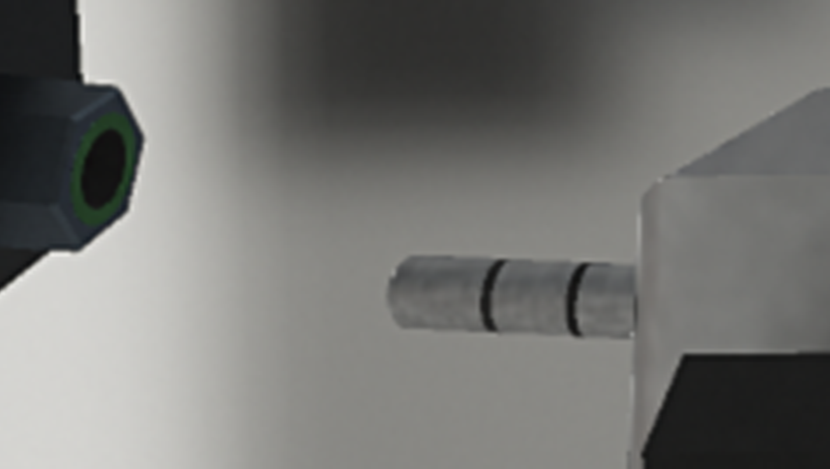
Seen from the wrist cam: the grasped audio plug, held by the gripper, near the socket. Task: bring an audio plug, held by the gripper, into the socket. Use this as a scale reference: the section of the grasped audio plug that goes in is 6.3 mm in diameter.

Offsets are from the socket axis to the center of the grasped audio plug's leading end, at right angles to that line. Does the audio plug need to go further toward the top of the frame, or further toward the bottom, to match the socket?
Further toward the top
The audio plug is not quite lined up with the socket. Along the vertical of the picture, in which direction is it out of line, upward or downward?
Downward
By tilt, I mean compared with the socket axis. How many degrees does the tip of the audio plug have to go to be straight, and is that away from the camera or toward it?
12°, toward the camera
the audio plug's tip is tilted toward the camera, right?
no
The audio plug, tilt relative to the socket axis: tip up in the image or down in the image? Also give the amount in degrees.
Down, 3°
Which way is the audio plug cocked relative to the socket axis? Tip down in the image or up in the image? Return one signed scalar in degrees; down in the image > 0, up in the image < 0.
3
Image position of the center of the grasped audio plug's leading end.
[400, 290]
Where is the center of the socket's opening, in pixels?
[103, 168]
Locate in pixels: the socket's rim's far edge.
[124, 172]
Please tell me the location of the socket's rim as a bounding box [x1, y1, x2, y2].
[80, 128, 126, 209]
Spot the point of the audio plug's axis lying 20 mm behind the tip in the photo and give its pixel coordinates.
[620, 301]
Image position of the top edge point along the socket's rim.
[113, 128]
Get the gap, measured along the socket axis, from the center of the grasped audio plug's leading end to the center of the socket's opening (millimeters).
25.7 mm
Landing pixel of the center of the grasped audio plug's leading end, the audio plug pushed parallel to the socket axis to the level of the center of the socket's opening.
[91, 263]
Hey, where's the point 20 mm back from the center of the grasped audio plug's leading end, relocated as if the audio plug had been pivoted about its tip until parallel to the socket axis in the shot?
[632, 311]
